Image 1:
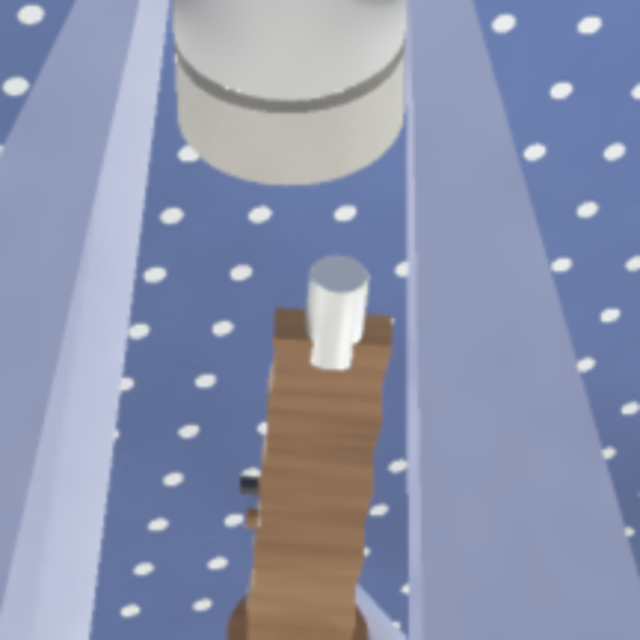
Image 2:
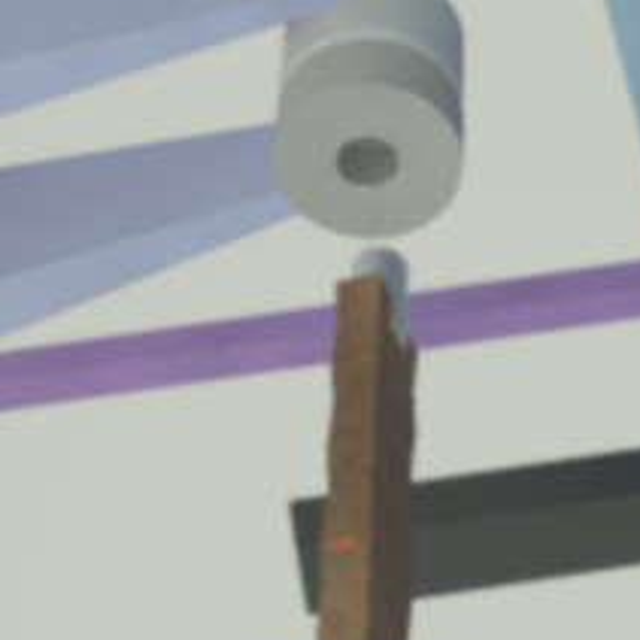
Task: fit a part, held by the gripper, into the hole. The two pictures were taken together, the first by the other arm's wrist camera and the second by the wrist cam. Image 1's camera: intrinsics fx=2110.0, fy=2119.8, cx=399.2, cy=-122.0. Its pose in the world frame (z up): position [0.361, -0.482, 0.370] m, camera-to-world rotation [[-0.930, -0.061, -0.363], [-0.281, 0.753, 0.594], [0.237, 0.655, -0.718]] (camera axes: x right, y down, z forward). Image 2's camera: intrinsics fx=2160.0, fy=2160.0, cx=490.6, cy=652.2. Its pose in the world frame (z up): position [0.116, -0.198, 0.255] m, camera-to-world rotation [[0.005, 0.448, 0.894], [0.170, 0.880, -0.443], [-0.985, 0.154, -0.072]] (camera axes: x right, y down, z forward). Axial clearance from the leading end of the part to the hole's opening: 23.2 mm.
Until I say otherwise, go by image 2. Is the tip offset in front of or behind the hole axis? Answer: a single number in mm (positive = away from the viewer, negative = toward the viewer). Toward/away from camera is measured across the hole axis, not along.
-5
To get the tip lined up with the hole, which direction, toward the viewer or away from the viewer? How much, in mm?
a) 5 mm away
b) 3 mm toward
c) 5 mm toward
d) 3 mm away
a
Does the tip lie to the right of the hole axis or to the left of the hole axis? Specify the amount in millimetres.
2 mm right
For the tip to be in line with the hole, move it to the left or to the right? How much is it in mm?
2 mm left
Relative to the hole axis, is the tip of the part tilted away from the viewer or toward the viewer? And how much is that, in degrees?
5° toward
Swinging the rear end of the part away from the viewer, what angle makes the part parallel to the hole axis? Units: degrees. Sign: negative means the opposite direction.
-5
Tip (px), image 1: (339,274)
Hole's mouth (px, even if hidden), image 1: (291,110)
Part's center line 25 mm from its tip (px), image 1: (318,455)
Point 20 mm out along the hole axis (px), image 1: (293,273)
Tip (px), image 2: (379,266)
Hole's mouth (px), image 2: (368,163)
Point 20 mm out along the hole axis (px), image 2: (362,286)
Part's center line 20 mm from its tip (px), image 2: (373,420)
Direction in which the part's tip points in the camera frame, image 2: [0.00, -0.82, 0.57]
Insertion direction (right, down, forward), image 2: [-0.01, -0.77, 0.64]
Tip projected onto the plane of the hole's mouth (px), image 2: (385,123)
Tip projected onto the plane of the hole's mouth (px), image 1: (339,87)
